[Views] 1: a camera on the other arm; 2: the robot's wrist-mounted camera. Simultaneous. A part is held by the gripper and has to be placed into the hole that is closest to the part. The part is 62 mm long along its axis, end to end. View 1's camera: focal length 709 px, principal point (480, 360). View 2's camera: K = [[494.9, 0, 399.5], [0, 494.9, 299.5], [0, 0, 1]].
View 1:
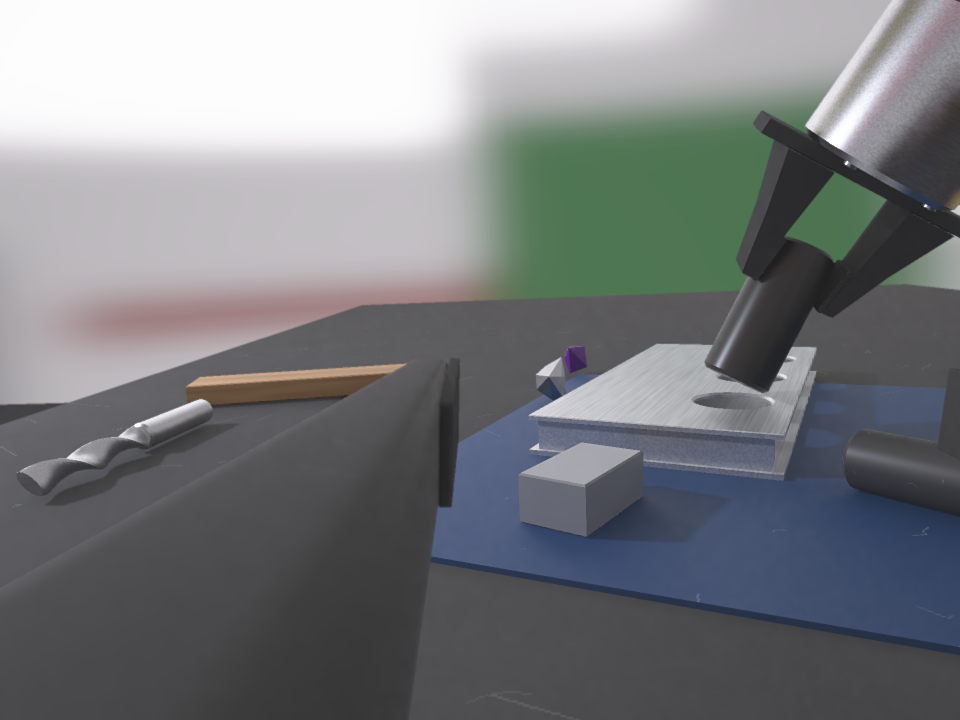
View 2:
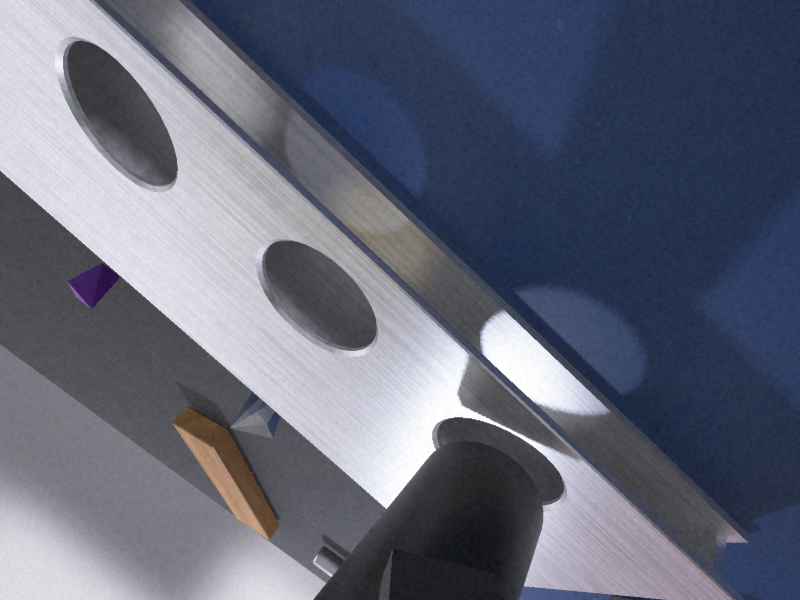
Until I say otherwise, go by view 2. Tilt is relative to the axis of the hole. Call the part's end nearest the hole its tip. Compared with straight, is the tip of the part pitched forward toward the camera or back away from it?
The tip is pitched back away from the camera.
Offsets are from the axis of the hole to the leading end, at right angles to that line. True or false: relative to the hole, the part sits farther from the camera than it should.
False
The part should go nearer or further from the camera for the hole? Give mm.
Further, 0.7 mm.
